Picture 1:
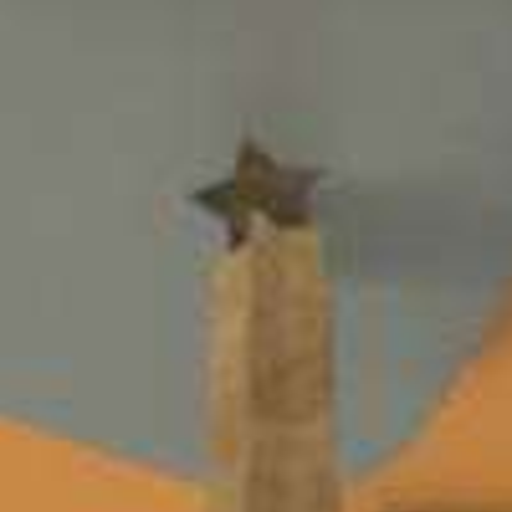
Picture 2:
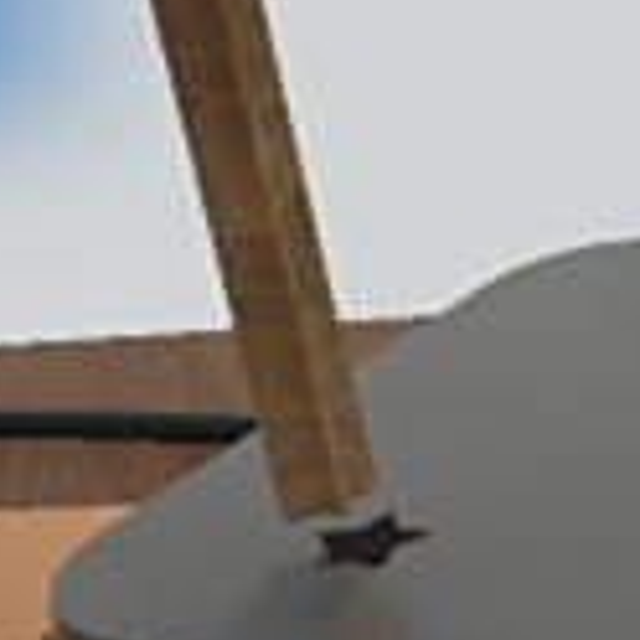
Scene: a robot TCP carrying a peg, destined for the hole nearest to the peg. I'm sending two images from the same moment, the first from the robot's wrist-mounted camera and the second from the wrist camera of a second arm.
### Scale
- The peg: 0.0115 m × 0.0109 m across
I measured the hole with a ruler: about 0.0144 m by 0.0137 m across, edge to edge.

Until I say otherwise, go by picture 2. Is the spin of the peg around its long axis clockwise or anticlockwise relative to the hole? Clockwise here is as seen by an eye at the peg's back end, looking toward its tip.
Anticlockwise
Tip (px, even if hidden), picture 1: [276, 256]
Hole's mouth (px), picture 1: [262, 203]
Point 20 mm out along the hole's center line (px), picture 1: [262, 303]
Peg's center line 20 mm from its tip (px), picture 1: [276, 364]
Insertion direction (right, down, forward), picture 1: [0.00, -0.53, 0.84]
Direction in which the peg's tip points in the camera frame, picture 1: [0.00, -0.53, 0.84]
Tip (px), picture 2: [325, 502]
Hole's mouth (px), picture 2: [365, 542]
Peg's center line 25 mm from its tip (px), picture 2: [273, 294]
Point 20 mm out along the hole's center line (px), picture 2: [325, 379]
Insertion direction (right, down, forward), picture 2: [0.27, 0.87, 0.41]
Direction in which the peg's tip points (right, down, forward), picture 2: [0.27, 0.87, 0.41]
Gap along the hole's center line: 5.9 mm
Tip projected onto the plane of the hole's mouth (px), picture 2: [337, 549]
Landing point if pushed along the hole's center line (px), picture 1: [276, 228]
